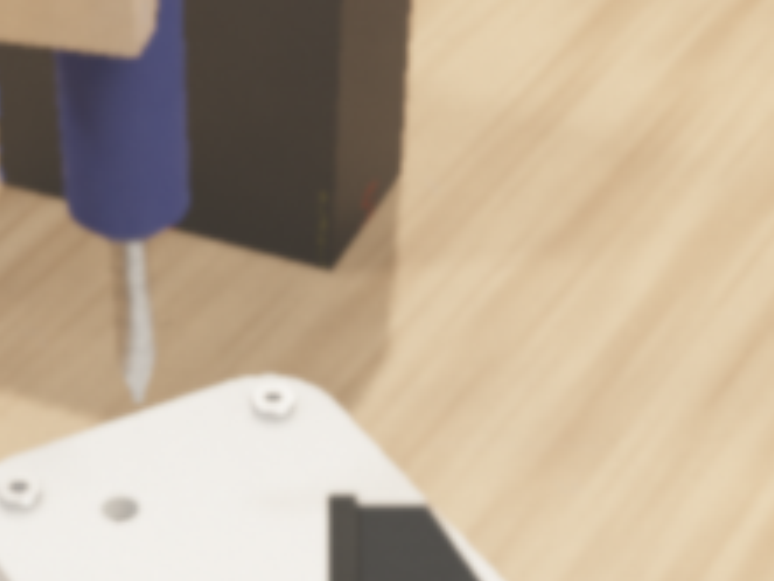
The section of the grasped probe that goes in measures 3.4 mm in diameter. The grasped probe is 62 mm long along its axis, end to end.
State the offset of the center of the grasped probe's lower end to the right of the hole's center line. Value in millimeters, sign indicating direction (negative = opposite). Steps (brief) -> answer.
Tip at [138, 401], hole at [120, 508]
Gap along the axis ≈ 12.9 mm
Pushed straight in, it lands at [141, 511]
Its miss has a component of 21.4 px to the right
Scale that way ≈ 10.95 px/mm
Offset = 21.4 / 10.95 = 2.0 mm
Answer: 2.0

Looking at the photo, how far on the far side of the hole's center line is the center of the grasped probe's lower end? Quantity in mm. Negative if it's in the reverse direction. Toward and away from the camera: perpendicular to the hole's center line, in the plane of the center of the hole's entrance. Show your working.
Tip at [138, 401], hole at [120, 508]
Gap along the axis ≈ 12.9 mm
Pushed straight in, it lands at [141, 511]
Its miss has a component of 3.5 px nearer to the camera
Scale that way ≈ 7.18 px/mm
Offset = 3.5 / 7.18 = 0.5 mm
Answer: -0.5

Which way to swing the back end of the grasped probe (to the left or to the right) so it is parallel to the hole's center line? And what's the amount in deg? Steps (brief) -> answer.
Tip at [138, 401]
30 mm back along its center line: [122, 104]
If it were straight, that would be at [129, 105]
The difference has a component of 7.8 px to the left
At about 12.57 px/mm, that's 7.8 / 12.57 = 0.6 mm
Its back end leans asin(0.6 / 30) = 1° that way, so its tip points to the right
Answer: 1 deg right
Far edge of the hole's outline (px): [119, 495]
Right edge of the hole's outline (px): [141, 508]
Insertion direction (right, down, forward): [0.00, 0.72, 0.70]
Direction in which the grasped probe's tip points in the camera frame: [0.02, 0.72, 0.69]
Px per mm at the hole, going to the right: 10.9
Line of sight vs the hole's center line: 49 deg
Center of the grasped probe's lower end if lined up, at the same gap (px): [116, 398]
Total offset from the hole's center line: 2.0 mm
